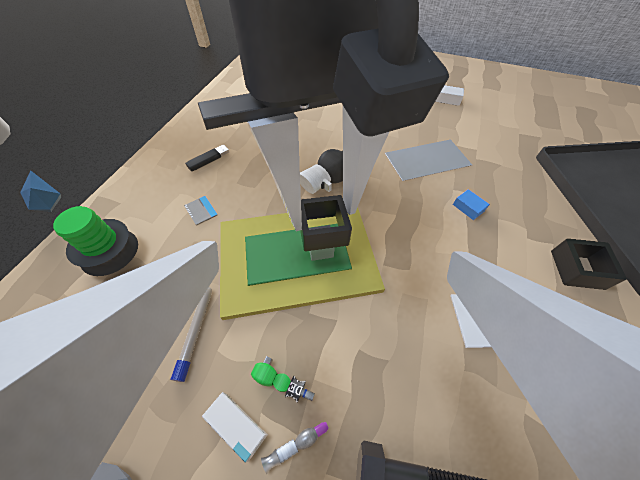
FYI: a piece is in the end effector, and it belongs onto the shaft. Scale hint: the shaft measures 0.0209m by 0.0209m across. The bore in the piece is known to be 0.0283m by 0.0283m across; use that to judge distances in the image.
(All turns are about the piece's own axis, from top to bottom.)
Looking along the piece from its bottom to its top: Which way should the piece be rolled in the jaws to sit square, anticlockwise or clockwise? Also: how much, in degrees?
Clockwise, 13 deg
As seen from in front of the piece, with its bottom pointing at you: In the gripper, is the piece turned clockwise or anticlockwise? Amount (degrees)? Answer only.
Anticlockwise, 13 deg
